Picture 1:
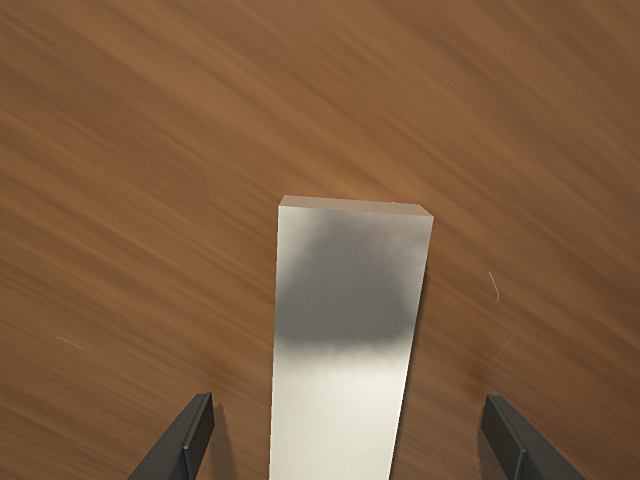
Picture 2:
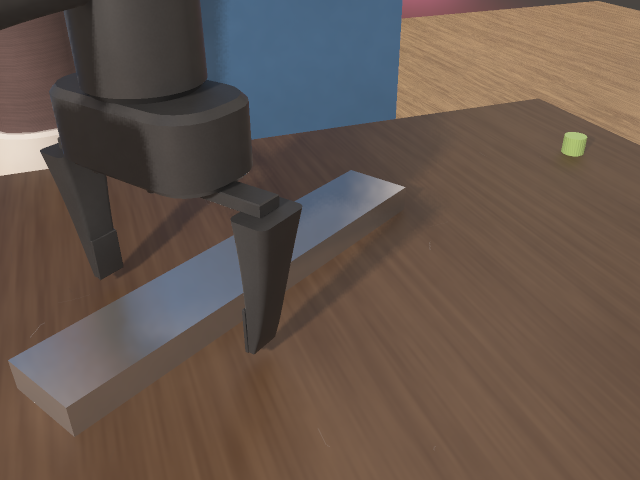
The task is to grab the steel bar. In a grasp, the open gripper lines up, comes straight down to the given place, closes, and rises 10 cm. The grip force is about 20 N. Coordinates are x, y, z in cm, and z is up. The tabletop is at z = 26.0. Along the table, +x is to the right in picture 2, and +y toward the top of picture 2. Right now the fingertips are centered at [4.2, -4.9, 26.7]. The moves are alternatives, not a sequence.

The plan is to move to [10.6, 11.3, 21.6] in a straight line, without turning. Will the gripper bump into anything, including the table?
Yes

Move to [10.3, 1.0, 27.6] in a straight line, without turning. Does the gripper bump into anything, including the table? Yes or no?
No

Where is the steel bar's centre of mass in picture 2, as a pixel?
[249, 268]

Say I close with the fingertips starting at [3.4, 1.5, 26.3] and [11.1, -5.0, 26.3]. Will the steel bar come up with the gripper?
Yes

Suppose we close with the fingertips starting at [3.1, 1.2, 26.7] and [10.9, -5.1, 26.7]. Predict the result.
It's held firmly, and lifts cleanly.

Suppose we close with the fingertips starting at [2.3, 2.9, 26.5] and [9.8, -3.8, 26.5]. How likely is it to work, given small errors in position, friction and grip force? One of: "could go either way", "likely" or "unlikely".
likely

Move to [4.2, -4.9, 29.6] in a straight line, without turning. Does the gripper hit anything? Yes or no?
No
